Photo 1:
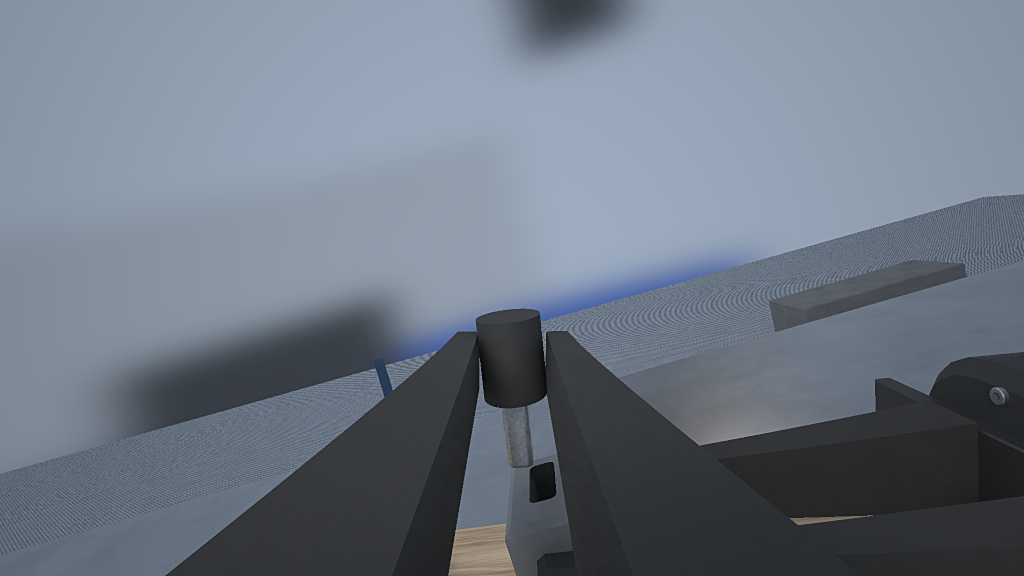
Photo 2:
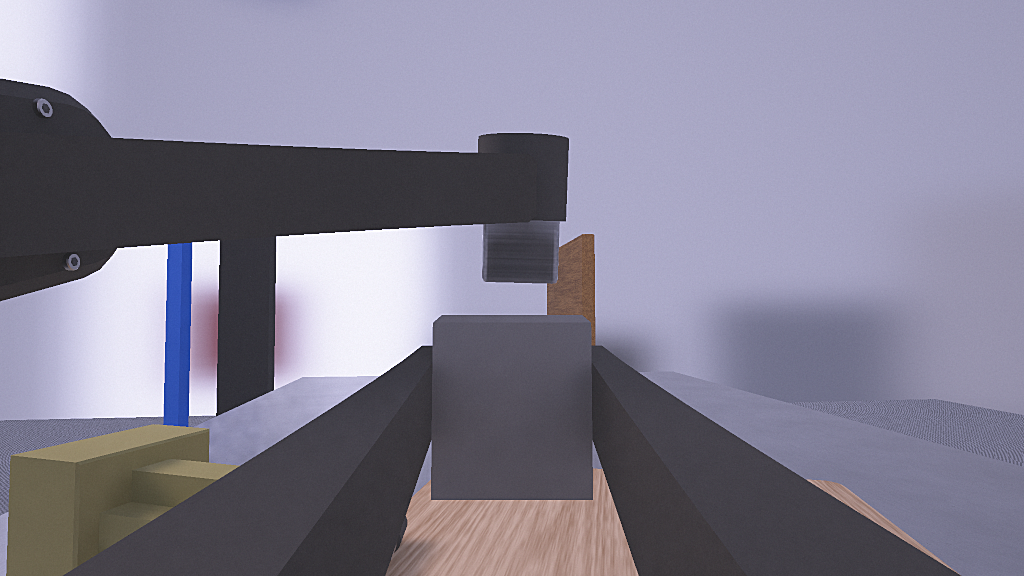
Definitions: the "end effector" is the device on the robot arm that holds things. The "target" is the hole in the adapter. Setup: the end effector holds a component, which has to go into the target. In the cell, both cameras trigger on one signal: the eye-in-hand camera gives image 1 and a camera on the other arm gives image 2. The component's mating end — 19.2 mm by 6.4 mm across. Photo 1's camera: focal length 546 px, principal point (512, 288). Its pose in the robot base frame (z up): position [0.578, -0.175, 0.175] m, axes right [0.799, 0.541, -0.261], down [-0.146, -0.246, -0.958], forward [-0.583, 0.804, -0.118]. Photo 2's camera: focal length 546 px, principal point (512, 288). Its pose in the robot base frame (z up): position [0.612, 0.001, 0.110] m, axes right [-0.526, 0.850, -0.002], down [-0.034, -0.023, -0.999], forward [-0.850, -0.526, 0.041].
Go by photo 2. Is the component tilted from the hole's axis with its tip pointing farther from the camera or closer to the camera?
Farther
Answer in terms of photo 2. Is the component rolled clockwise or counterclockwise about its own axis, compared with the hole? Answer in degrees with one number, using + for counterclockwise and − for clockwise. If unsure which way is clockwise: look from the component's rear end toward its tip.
-1
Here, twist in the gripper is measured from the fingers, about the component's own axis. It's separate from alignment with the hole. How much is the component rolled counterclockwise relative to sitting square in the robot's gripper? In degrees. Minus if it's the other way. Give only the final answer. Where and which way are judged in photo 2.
-3
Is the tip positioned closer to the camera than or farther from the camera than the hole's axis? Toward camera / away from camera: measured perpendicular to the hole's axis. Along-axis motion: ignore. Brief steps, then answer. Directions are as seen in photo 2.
Photo 2: tip at (519, 281), hole at (520, 316)
Photo 1: tip at (522, 452), hole at (542, 481)
Let g be the gap along the axis, d the offset away from photo 2's camera, and s the offset to the right in photo 2
s ≈ -0.1 mm
In photo 2 it looks 8.9 mm out along the axis: 1.0 g - 0.02 d = 8.9
In photo 1 it looks -2.7 mm across the axis (right is positive): -0.99 d + 0.14 s = -2.7
Solving: g = 9.0 mm, d = 2.7 mm
Answer: Farther
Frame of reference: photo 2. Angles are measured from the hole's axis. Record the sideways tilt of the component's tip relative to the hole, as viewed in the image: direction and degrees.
Left, 2°
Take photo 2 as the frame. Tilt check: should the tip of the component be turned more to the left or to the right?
right
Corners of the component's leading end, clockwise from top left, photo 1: (512, 439), (534, 438), (533, 466), (508, 468)
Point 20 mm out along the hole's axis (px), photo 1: (519, 409)
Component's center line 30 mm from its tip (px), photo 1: (510, 338)
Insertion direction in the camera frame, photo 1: [0.29, 0.95, 0.11]
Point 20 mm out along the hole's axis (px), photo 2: (520, 237)
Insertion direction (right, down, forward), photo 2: [0.00, 1.00, -0.07]
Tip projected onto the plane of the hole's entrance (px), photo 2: (519, 316)
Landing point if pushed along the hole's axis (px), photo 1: (532, 483)
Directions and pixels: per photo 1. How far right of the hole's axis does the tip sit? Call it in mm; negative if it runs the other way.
-2.7
